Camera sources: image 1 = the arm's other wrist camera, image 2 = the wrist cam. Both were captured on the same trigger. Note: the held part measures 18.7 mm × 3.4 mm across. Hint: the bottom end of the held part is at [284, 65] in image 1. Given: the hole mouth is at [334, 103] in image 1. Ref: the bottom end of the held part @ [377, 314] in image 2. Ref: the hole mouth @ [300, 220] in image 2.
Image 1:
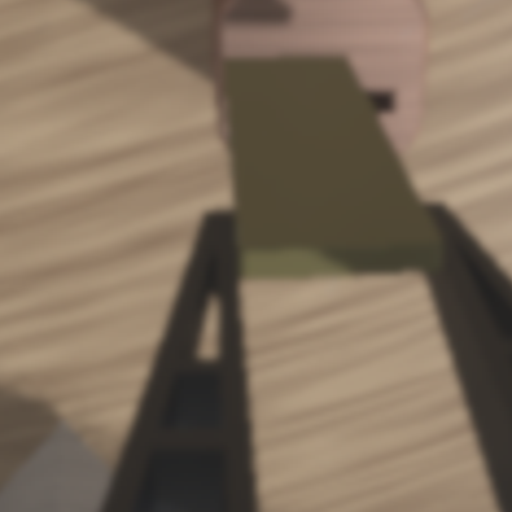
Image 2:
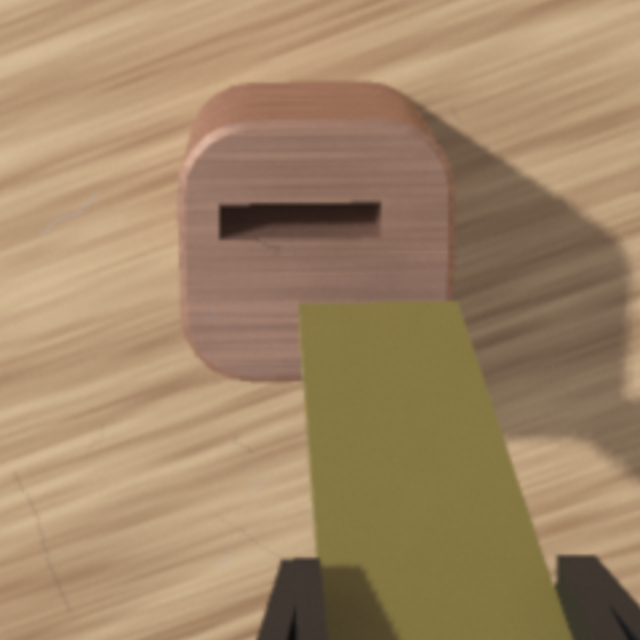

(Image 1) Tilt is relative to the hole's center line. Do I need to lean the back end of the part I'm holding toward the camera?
No.
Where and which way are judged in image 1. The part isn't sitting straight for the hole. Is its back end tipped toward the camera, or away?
Toward
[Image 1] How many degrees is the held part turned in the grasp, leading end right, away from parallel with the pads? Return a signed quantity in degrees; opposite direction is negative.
0
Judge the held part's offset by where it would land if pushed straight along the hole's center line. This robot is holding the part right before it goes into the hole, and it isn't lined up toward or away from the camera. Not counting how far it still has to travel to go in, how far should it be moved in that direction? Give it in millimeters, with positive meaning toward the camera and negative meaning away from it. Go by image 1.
-12 mm
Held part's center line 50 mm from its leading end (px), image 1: [321, 193]
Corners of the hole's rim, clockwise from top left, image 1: [273, 92], [396, 88], [395, 114], [272, 118]
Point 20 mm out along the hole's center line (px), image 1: [352, 159]
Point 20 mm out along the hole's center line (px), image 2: [305, 271]
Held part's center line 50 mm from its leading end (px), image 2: [431, 580]
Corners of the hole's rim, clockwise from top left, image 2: [218, 203], [381, 201], [381, 237], [218, 239]
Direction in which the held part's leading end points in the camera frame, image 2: [0.00, -0.31, 0.95]
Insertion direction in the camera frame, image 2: [0.00, -0.21, 0.98]
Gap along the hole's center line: 7 mm
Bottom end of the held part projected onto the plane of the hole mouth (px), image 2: [372, 294]
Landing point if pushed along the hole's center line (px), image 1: [280, 49]
